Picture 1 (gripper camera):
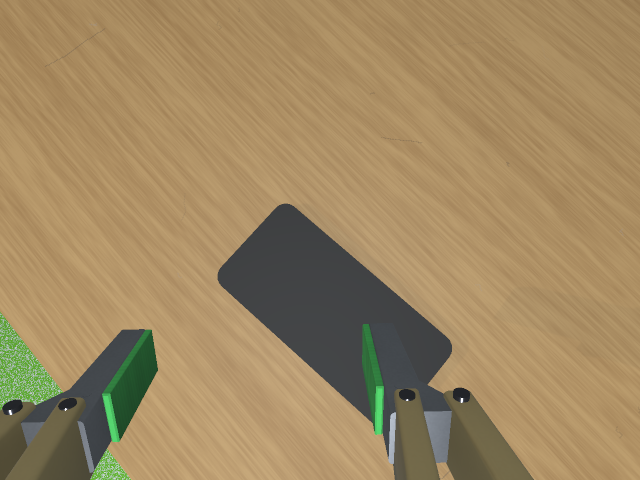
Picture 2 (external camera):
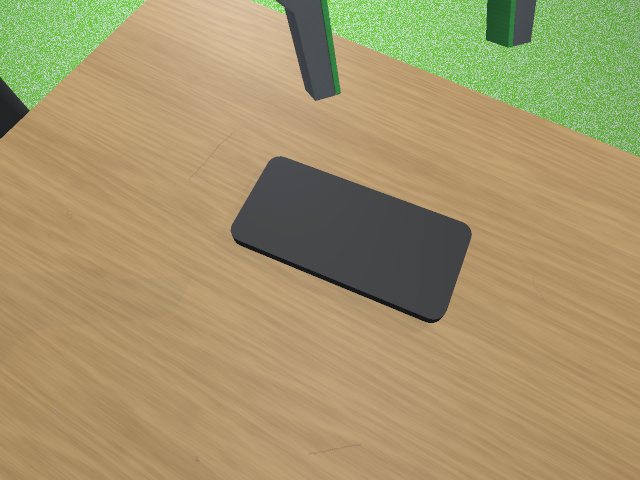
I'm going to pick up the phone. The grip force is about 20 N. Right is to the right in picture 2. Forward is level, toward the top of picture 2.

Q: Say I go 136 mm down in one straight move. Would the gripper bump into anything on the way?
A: Yes
